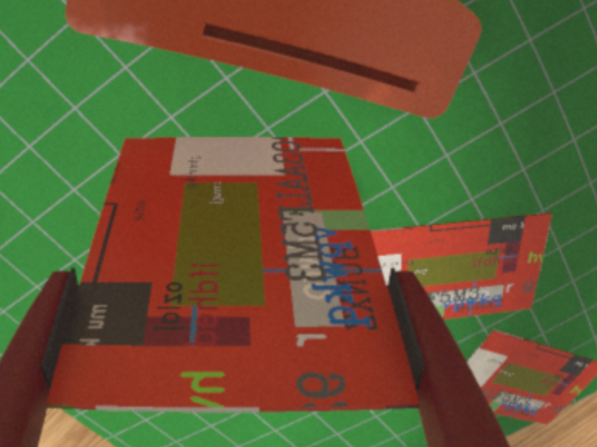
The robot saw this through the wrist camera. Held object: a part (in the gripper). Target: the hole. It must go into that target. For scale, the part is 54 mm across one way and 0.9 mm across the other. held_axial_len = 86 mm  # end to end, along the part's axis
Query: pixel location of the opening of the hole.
[314, 58]
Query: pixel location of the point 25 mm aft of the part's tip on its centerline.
[232, 188]
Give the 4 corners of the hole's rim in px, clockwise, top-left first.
[205, 24], [418, 83], [414, 93], [202, 35]
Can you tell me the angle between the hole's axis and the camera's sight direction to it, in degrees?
21
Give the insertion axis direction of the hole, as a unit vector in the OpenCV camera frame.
[-0.01, -0.63, 0.78]
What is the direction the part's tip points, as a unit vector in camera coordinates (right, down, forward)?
[0.00, -0.61, 0.79]
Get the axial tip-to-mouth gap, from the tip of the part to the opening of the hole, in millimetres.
7.6
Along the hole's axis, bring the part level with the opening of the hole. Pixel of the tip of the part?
[232, 124]
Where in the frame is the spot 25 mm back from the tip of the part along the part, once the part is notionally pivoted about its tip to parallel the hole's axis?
[234, 191]
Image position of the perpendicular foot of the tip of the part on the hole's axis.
[318, 69]
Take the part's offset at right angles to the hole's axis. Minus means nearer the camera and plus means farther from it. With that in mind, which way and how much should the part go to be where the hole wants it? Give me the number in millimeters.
-14.8 mm
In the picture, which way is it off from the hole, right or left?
left
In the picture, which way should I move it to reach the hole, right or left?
right
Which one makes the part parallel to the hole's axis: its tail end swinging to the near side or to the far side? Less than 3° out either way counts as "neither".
neither
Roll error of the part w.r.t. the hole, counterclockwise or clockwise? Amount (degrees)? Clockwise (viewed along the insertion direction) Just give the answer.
15° counterclockwise
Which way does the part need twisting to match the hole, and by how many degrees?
Clockwise, 15°
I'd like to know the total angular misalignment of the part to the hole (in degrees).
2
